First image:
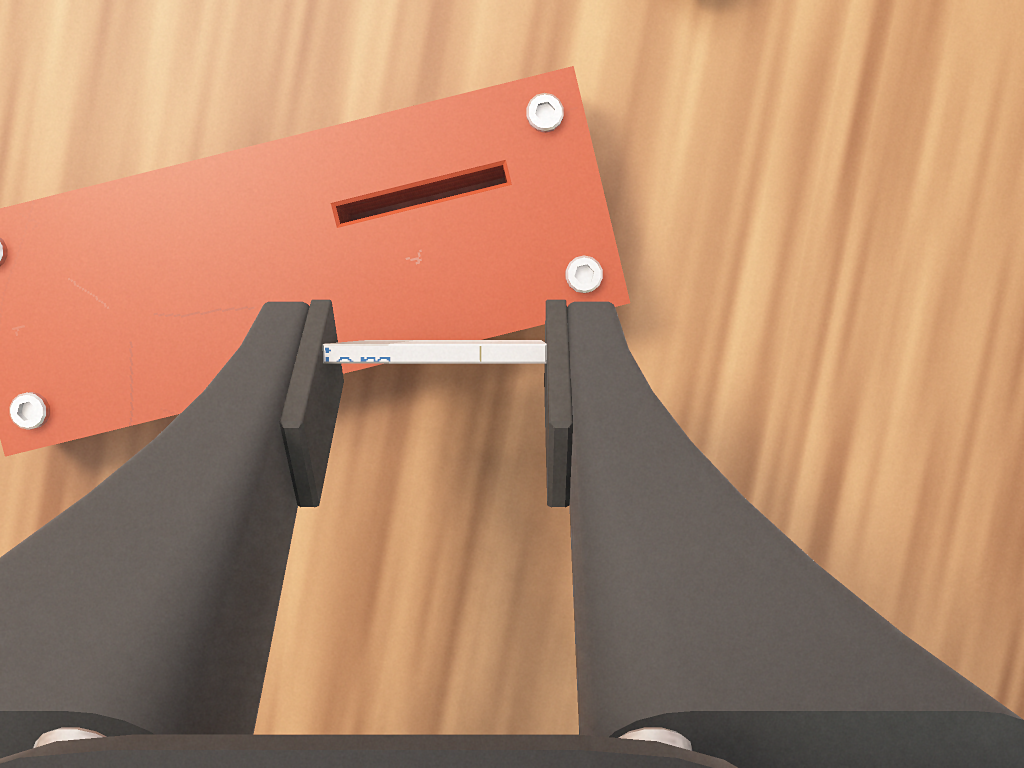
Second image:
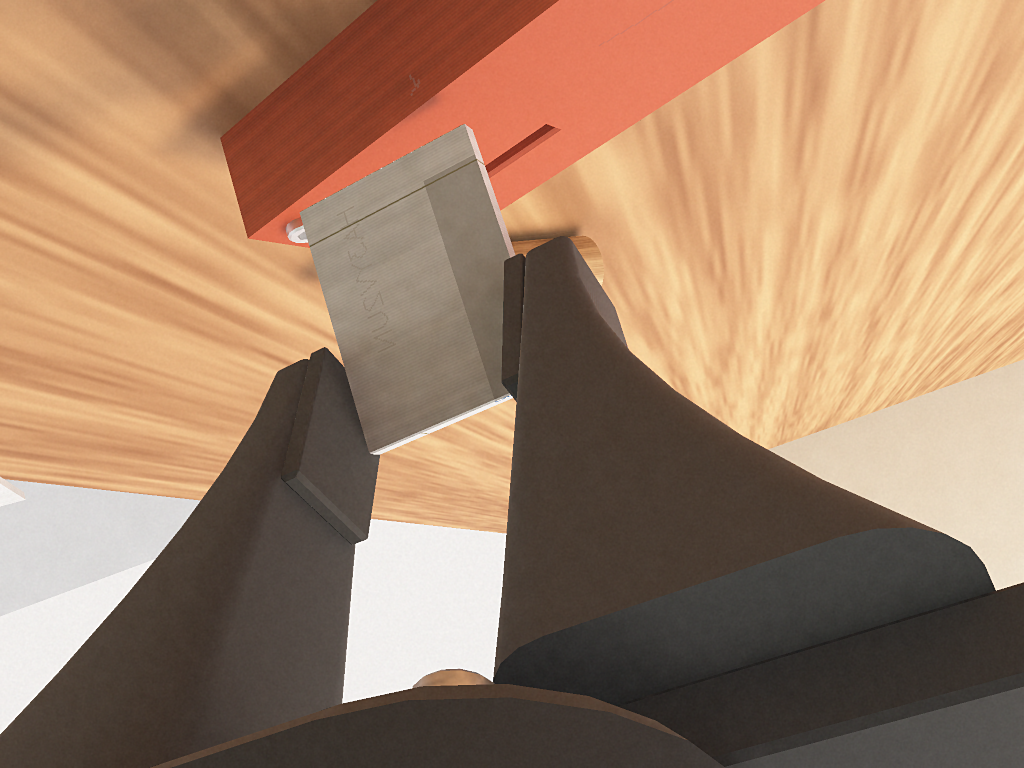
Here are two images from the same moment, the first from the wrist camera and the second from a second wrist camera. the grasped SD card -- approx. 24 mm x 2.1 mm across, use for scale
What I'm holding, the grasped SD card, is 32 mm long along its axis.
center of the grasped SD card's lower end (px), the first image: (454, 347)
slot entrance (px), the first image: (421, 193)
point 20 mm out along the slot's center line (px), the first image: (405, 172)
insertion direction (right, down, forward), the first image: [0.00, -0.05, 1.00]
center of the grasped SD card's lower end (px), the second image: (383, 170)
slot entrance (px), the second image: (483, 174)
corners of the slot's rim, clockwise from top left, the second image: (416, 214), (545, 126), (556, 130), (428, 217)
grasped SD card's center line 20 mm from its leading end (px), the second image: (431, 321)
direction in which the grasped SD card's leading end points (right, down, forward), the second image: [-0.31, -0.92, 0.24]
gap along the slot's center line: 4 mm
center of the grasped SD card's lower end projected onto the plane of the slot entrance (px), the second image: (374, 141)
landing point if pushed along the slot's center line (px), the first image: (456, 346)
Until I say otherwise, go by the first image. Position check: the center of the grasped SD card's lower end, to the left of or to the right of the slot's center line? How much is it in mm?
5 mm right
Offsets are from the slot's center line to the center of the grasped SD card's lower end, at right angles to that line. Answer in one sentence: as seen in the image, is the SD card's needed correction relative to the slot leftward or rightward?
Its needed correction is leftward.
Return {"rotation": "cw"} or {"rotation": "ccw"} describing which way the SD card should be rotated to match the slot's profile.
{"rotation": "ccw"}
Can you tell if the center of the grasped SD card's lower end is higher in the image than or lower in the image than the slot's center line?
lower
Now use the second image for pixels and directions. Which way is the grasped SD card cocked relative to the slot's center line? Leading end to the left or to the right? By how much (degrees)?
0°
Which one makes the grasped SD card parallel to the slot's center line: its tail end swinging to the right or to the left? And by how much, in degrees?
0°
